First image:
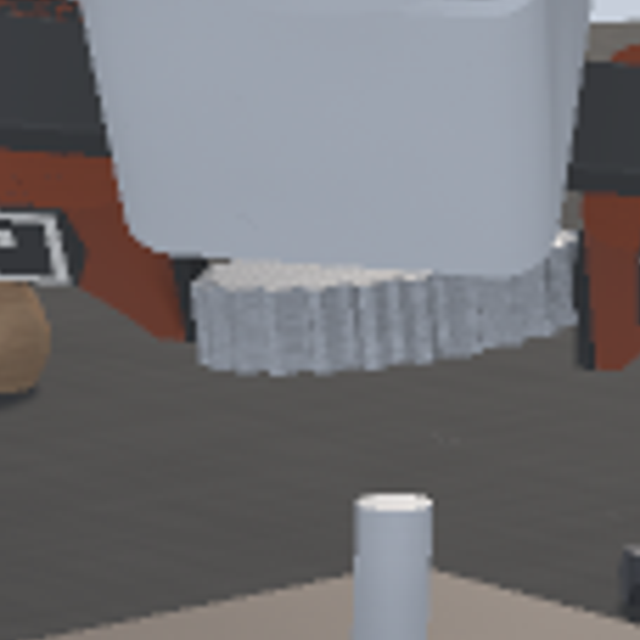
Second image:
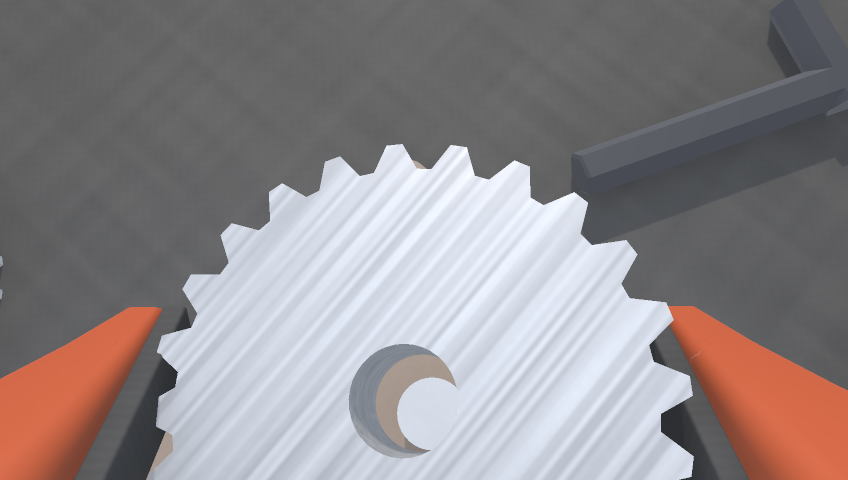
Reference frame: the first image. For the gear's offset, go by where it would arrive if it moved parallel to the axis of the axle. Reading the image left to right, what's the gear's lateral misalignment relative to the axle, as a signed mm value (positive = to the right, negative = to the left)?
-0.9 mm
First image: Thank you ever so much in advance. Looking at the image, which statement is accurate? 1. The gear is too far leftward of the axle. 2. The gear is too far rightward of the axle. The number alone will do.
1
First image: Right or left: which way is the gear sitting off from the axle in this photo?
left
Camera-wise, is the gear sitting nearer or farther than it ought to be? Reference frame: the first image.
farther
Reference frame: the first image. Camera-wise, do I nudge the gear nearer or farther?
nearer
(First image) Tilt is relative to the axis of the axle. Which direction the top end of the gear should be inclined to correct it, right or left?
It should be inclined to the right.
